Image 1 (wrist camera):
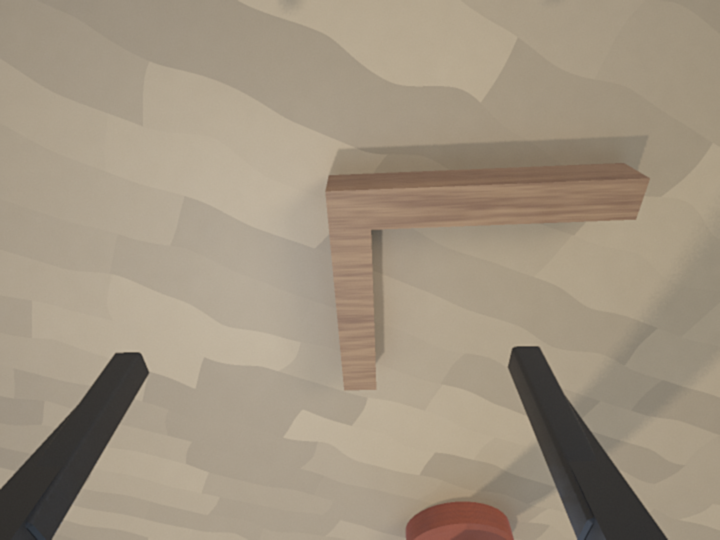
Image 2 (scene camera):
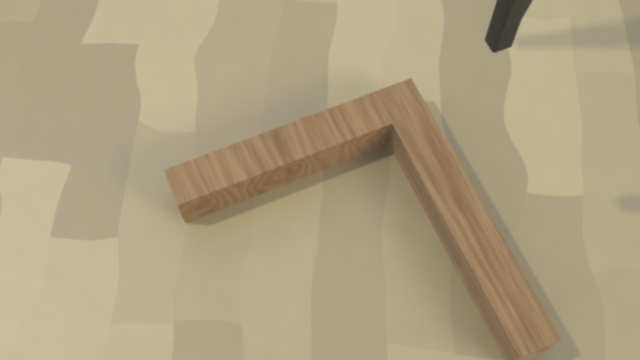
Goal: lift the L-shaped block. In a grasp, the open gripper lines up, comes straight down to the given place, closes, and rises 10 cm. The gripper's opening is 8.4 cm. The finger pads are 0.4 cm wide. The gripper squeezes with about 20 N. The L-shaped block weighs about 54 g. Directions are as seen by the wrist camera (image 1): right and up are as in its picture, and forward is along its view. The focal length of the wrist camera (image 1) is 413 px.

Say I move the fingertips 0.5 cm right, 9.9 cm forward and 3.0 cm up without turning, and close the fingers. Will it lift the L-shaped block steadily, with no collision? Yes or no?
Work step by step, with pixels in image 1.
Open fingertips: (266, 252) and (444, 249)
Their height above the table: 1.5 cm
Way in: clear.
The fingers overlap it by 0.5 cm from their tips.
Width at the pads: 1.8 cm
Once gripped, the pads press on it head-on.
Weight: about 54 g
Center of mass: (419, 249), 3.4 cm horizontally from the middle of where it's gripped
The pads can hold that.
Answer: Yes

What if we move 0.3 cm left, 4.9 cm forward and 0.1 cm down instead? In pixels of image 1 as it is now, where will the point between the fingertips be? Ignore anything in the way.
(330, 331)

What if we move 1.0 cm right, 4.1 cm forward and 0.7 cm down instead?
(368, 355)
